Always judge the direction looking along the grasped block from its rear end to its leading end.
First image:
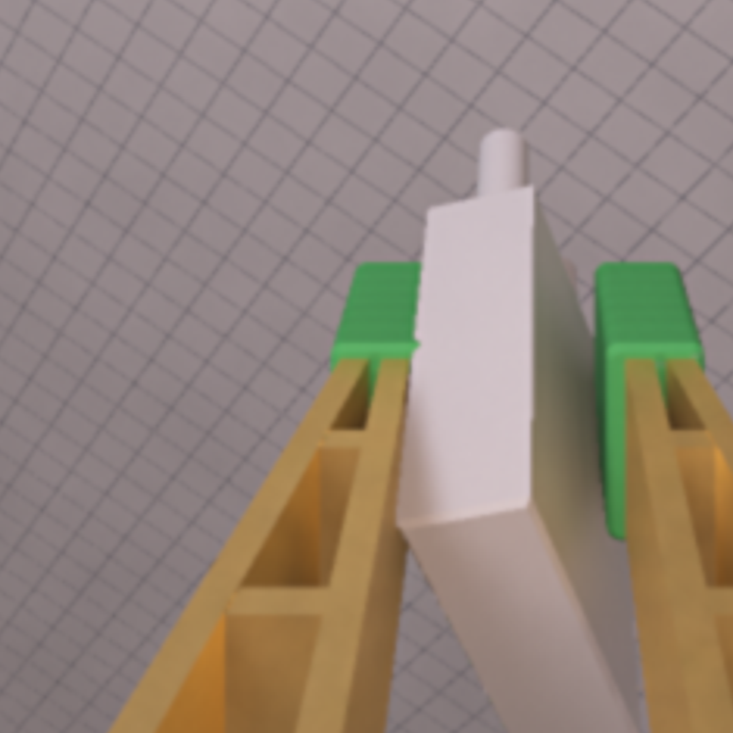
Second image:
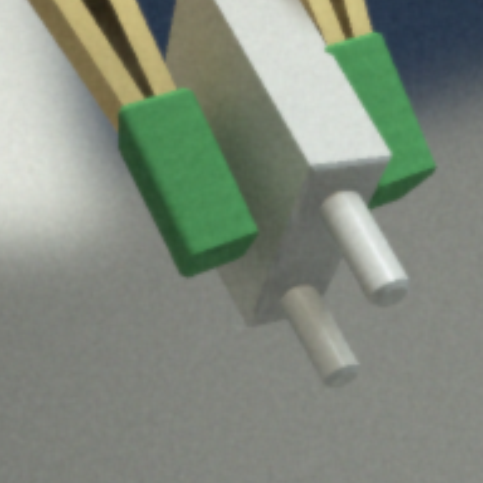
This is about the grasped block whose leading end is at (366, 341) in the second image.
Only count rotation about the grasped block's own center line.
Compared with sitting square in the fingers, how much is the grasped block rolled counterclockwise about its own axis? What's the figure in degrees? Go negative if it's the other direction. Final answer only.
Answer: +17
